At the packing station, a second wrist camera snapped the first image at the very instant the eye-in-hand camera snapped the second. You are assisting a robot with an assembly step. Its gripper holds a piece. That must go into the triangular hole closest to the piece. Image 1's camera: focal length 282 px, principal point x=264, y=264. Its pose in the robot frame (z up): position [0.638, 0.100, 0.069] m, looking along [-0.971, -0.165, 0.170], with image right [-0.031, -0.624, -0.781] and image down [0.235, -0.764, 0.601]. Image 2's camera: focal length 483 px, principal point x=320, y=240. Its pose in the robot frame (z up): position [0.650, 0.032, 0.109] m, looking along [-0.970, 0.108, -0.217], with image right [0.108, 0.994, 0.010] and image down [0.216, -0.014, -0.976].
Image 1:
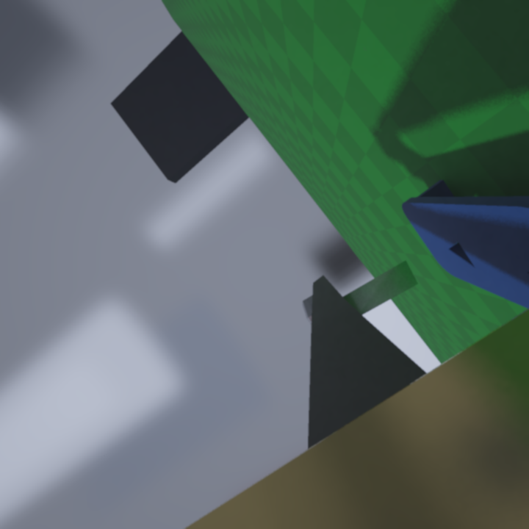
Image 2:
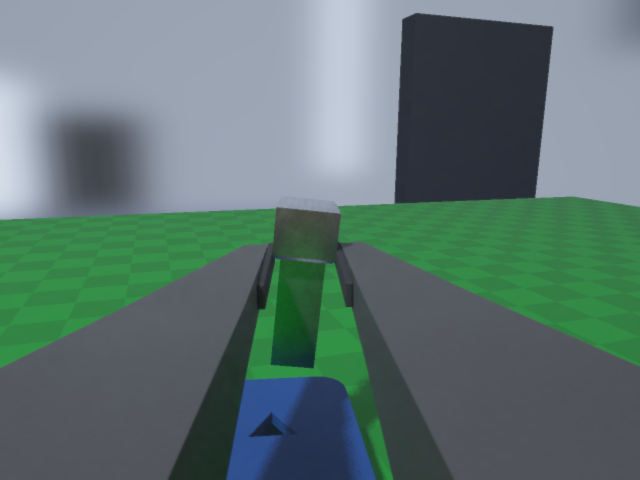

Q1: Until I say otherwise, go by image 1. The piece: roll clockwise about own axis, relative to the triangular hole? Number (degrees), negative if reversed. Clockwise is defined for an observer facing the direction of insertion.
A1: +5
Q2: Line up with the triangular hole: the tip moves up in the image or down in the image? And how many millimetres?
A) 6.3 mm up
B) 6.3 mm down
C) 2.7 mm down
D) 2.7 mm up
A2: B
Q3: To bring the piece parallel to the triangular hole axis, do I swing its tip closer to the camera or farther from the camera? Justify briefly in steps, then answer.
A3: If it were straight, the piece would be seen about 79° from end-on
It's seen about 76° from end-on
Its rear end leans 79 - 76 = 3° closer to the camera, so its tip points farther from the camera
Answer: closer
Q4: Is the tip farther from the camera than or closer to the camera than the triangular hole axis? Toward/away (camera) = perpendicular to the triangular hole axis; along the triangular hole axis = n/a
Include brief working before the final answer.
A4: Image 1: tip at x=407, y=269, triangular hole at x=459, y=252
Image 2: tip at x=292, y=361, triangular hole at x=272, y=426
Let g be the gap along the axis, d the offset away from image 1's camera, and s the offset downward in image 1
s ≈ -6.3 mm
In image 1 it looks 18.9 mm out along the axis: 0.95 g + 0.33 d + 0.01 s = 18.9
In image 2 it looks 6.2 mm across the axis (right is positive): -0.48 d - 0.88 s = 6.2
Solving: g = 20.4 mm, d = -1.4 mm
Answer: closer
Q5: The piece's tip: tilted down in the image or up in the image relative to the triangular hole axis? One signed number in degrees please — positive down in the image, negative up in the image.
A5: +5
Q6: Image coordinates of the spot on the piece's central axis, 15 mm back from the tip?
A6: x=377, y=287
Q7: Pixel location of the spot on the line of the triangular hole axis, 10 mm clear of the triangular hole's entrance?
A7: x=438, y=266
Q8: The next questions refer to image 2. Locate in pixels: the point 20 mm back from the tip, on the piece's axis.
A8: x=298, y=297
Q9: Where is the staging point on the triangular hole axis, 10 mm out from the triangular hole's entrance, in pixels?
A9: x=272, y=396
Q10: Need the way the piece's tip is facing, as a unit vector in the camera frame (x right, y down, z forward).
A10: [-0.11, 0.97, 0.21]
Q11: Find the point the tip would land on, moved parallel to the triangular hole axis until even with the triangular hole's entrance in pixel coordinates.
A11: x=292, y=422
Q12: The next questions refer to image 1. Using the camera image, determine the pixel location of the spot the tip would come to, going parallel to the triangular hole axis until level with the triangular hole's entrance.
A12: x=449, y=240
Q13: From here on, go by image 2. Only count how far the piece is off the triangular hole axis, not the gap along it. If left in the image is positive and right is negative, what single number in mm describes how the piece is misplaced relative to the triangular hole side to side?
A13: -6.1 mm
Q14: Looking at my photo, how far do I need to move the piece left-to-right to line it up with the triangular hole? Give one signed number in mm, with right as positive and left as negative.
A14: -6.1 mm
